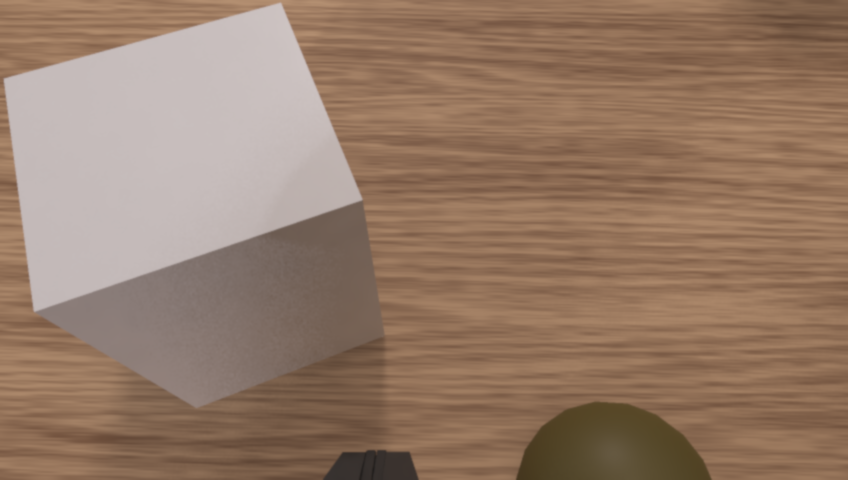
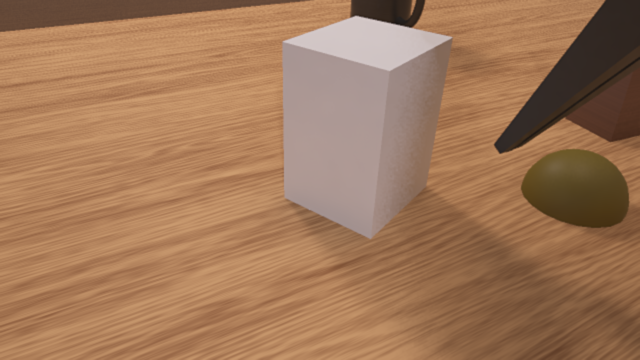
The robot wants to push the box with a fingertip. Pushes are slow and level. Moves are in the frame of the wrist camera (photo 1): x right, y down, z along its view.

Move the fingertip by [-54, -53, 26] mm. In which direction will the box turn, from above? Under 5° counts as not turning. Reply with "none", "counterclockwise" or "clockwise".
clockwise

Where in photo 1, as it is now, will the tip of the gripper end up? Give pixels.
[194, 242]

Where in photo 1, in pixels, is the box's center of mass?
[232, 233]

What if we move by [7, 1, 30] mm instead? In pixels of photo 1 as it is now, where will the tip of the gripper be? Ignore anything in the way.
[409, 428]

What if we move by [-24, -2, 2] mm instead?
[281, 451]

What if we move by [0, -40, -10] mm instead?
[373, 302]

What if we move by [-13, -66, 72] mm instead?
[356, 205]
